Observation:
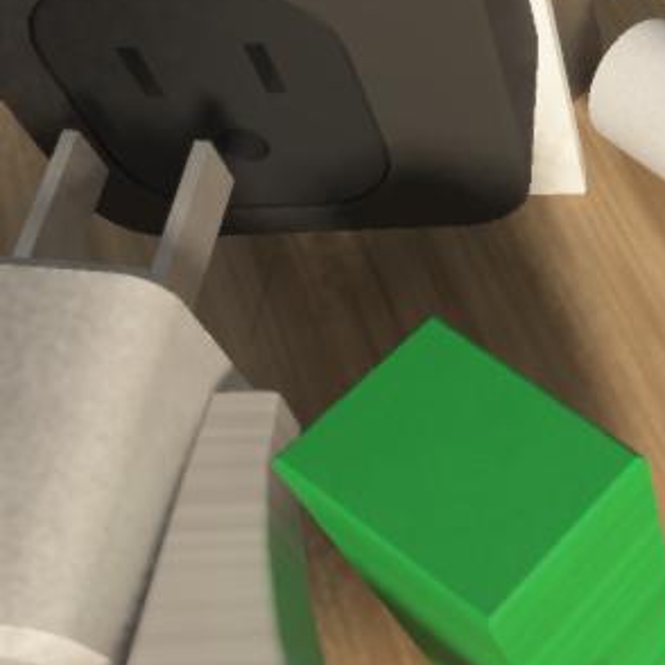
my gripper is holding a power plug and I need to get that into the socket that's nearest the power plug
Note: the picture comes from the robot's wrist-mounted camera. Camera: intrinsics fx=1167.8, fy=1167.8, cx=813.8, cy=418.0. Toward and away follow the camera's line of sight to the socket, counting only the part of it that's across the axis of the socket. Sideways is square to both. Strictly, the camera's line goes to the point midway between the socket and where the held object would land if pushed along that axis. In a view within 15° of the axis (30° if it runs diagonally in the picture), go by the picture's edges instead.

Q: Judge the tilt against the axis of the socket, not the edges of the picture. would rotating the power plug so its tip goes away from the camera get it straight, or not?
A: yes
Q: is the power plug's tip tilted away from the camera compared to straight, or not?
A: no
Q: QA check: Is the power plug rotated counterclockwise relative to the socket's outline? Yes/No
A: No
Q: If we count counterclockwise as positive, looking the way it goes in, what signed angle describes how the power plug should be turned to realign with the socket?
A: 3°
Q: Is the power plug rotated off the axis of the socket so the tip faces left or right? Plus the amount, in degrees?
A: 3° right
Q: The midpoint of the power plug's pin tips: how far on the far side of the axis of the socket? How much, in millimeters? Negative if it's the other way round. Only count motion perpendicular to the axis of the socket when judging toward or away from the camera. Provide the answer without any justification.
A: 2.6
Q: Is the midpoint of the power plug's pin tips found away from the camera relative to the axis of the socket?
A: Yes
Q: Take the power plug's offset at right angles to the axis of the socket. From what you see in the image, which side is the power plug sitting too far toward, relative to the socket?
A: The left
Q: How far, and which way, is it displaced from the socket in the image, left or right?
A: 2.8 mm left
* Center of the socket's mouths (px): (223, 106)
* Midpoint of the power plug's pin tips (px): (173, 183)
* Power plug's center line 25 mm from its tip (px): (100, 396)
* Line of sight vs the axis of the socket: 48°
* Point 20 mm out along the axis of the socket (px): (188, 251)
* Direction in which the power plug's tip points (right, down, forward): [0.05, -0.90, 0.43]
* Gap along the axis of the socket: 10.0 mm
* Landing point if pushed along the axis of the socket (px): (191, 113)
